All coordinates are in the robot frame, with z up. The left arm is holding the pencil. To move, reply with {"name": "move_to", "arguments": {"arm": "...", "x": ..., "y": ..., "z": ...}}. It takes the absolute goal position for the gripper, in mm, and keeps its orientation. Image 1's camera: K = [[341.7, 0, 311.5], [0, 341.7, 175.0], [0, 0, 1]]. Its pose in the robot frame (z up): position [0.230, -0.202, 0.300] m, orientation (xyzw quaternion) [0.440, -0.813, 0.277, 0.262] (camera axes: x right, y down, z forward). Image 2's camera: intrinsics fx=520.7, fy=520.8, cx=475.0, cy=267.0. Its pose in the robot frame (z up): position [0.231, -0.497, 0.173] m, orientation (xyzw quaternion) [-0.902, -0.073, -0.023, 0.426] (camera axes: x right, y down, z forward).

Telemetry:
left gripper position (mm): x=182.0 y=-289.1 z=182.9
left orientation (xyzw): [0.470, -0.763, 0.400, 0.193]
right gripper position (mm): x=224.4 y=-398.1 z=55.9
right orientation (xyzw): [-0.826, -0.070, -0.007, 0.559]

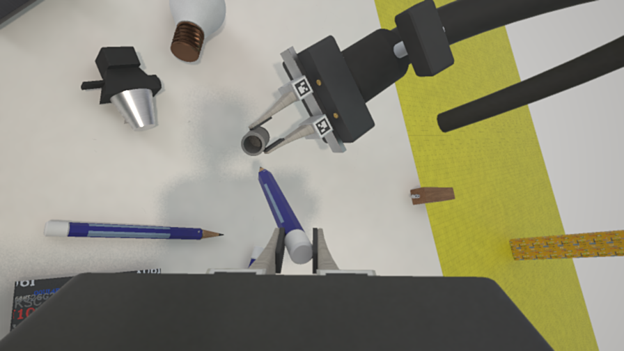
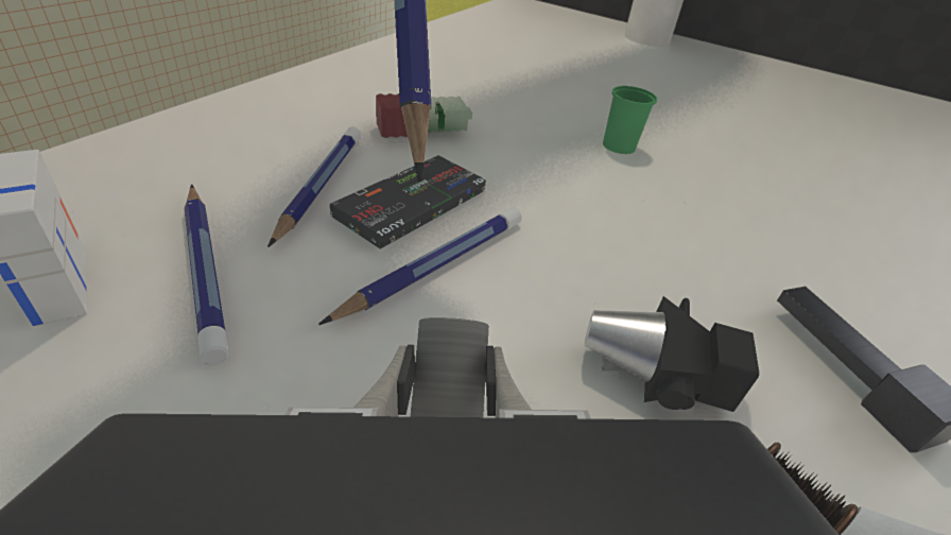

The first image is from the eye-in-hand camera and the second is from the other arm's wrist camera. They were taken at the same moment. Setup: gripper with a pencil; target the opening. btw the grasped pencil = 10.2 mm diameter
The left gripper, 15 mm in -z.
{"name": "move_to", "arguments": {"arm": "left", "x": 182.0, "y": -289.1, "z": 167.9}}

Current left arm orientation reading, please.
[0.470, -0.763, 0.400, 0.193]
